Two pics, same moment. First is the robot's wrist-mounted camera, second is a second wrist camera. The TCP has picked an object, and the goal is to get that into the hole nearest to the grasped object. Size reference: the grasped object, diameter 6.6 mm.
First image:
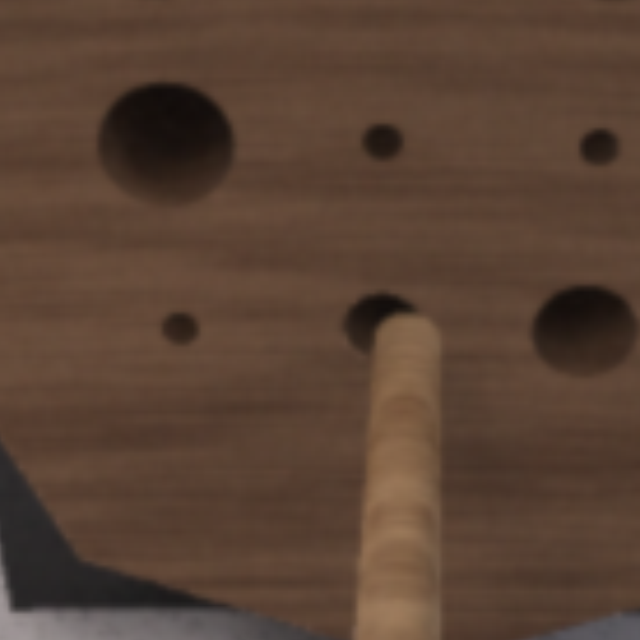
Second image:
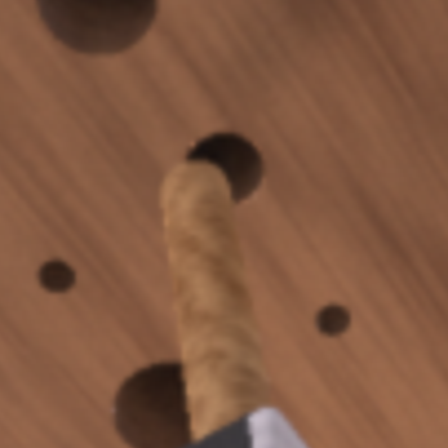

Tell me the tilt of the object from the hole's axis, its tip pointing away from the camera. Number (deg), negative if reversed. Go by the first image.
-3
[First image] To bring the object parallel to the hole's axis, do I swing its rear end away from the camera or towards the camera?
towards
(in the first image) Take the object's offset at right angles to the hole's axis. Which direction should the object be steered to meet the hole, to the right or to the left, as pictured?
It should be steered to the left.
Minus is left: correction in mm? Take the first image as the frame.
-2.6 mm
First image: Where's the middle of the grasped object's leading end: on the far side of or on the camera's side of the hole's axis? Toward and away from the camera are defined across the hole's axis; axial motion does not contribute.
camera's side
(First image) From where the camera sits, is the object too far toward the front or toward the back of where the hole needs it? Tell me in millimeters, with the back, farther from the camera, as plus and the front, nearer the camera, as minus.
-1.9 mm
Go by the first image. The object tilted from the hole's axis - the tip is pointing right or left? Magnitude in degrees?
right, 1 degree
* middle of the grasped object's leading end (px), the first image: [407, 342]
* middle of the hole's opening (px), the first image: [382, 327]
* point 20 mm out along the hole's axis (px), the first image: [379, 426]
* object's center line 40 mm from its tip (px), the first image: [398, 603]
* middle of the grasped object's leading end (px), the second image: [195, 192]
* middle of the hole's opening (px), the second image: [224, 171]
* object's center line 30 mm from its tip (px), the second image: [223, 361]
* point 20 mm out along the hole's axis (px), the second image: [231, 275]
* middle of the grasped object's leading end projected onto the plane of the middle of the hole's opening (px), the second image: [194, 160]
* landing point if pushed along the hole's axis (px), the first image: [407, 312]
